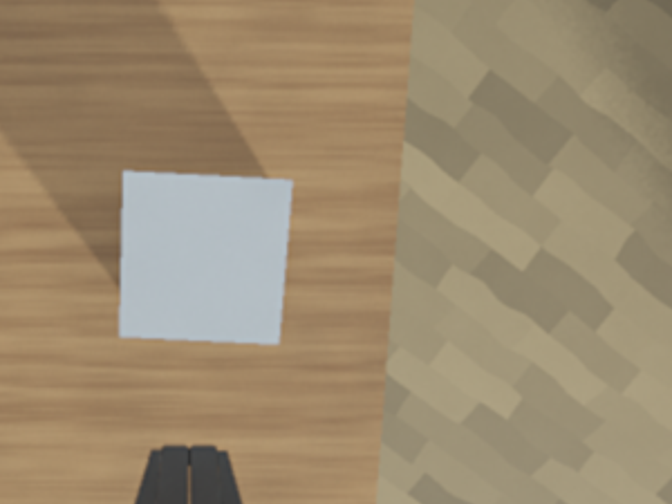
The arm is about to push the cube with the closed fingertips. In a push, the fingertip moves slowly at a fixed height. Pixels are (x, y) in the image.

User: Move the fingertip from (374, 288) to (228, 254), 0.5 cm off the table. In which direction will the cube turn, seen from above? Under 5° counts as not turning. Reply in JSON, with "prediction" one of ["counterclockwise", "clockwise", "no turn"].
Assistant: {"prediction": "no turn"}
